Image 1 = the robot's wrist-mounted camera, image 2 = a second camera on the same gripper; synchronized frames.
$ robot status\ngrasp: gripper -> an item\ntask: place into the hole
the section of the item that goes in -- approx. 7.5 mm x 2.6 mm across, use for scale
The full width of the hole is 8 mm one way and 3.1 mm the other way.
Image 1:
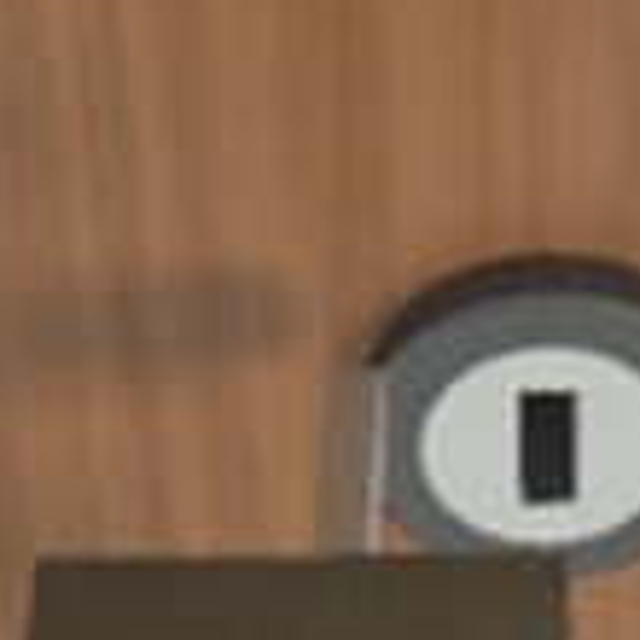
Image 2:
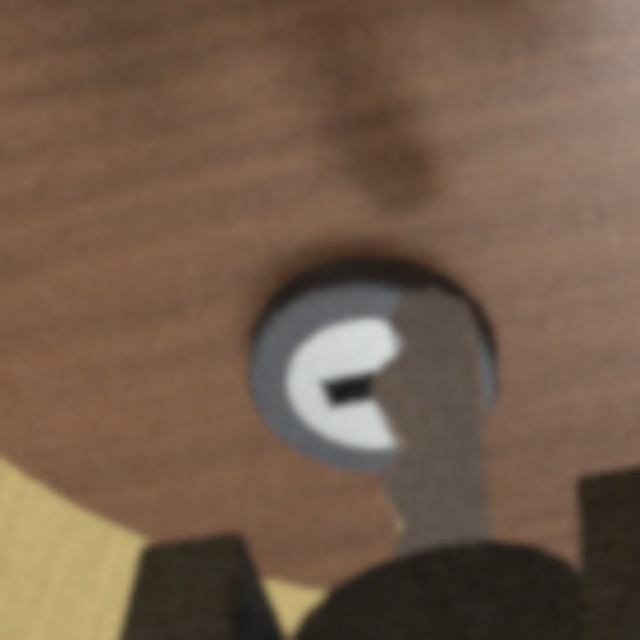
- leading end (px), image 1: [358, 396]
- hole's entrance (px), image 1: [548, 447]
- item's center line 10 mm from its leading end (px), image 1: [349, 514]
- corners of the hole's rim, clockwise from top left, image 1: [517, 390], [577, 388], [577, 503], [519, 505]
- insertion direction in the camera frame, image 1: [-0.01, -0.59, 0.81]
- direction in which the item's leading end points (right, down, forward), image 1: [0.04, -0.53, 0.85]
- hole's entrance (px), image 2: [372, 385]
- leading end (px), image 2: [422, 306]
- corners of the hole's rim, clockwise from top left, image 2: [318, 380], [414, 361], [425, 390], [330, 408]
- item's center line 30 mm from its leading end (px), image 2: [439, 578]
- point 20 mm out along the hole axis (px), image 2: [360, 565]
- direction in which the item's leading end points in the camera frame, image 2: [-0.07, -0.54, 0.84]
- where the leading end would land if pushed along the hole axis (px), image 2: [423, 275]
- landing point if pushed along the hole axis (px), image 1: [359, 349]

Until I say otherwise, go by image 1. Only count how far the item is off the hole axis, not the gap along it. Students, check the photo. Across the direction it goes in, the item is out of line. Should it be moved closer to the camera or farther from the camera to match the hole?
Farther

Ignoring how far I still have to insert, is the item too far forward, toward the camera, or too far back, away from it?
It's too far forward.

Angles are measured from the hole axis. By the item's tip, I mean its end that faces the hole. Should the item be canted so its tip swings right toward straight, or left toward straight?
Left
